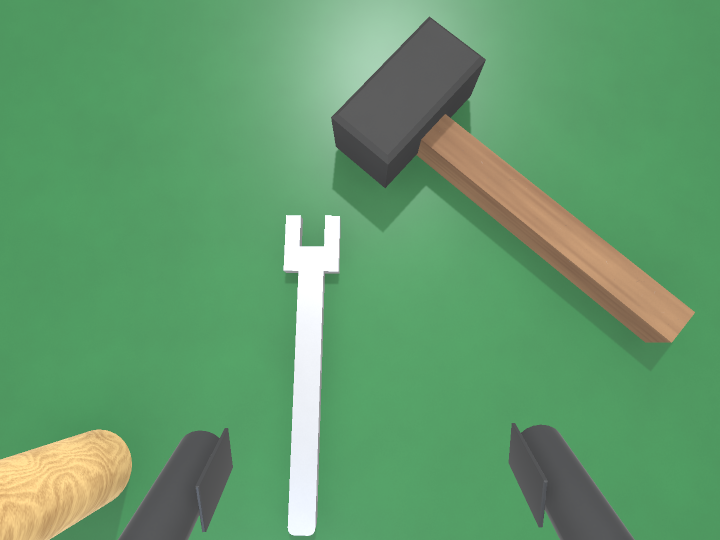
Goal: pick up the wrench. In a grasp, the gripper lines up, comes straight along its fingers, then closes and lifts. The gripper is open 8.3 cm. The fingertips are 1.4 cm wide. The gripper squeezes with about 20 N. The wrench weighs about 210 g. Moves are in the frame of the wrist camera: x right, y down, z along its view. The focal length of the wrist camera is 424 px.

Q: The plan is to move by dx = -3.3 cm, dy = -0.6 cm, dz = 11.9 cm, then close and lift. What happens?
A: It's held firmly, and lifts cleanly.
